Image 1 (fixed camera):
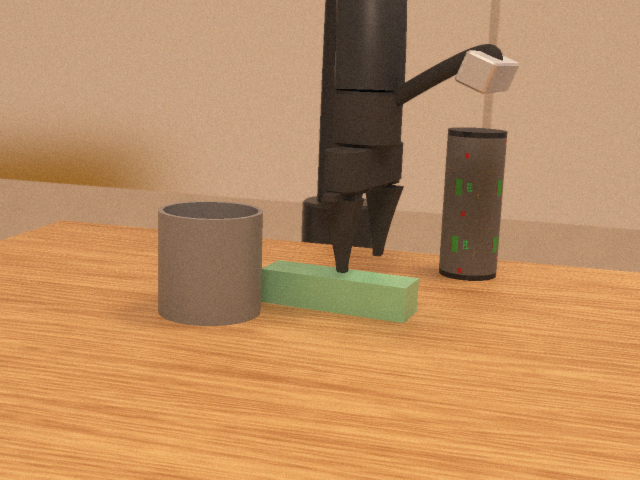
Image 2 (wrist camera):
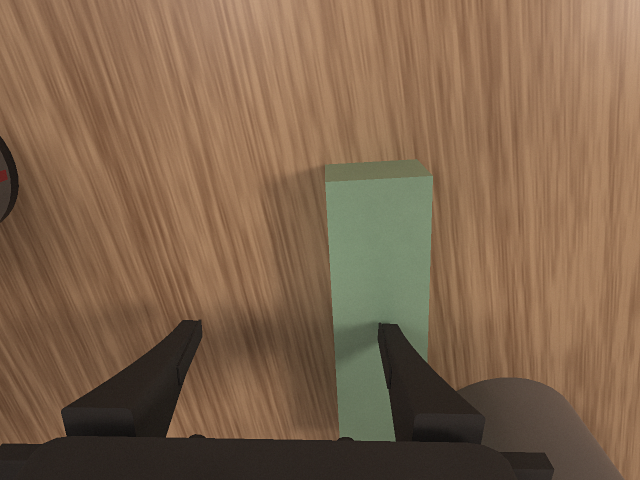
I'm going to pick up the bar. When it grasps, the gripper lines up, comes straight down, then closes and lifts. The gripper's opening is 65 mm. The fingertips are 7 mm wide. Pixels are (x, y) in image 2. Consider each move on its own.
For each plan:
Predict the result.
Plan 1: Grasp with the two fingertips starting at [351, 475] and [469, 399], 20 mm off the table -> A finger hits the mug on the way in.
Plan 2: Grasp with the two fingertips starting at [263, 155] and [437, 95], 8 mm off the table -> The fingers miss it, and close on air.
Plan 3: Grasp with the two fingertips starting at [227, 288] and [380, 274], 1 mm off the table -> A finger hits the bar on the way in.
